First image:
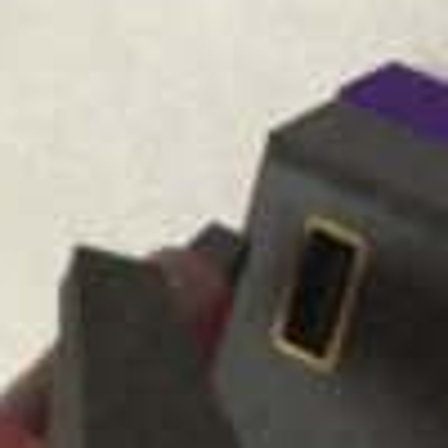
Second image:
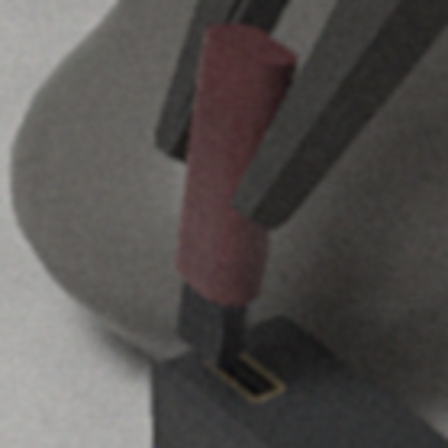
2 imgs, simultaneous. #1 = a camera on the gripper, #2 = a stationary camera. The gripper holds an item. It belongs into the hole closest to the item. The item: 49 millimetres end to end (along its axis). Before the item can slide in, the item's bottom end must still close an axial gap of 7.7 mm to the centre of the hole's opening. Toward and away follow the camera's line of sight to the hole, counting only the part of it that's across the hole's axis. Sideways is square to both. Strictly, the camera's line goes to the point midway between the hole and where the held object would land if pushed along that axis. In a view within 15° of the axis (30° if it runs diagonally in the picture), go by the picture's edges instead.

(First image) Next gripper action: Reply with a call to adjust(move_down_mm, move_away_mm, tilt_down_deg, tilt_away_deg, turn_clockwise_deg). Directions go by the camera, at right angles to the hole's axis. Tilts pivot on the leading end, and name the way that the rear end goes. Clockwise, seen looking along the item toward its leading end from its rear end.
adjust(6.1, -4.4, -7, 6, -3)
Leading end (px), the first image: [215, 283]
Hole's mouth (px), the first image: [318, 293]
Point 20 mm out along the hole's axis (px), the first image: [222, 360]
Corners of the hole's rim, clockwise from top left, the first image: [311, 223], [359, 245], [326, 362], [279, 339]
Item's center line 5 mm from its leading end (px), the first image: [198, 302]
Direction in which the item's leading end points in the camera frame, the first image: [0.38, -0.13, 0.91]
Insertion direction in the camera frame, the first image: [0.52, -0.09, 0.85]
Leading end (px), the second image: [206, 350]
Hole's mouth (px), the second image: [244, 374]
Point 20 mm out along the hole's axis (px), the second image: [246, 268]
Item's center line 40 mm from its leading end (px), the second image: [242, 108]
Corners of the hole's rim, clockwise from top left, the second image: [208, 361], [234, 351], [281, 388], [255, 399]
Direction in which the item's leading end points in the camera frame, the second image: [-0.15, 0.81, 0.57]
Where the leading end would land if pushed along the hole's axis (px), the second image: [206, 390]
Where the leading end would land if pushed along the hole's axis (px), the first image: [252, 260]
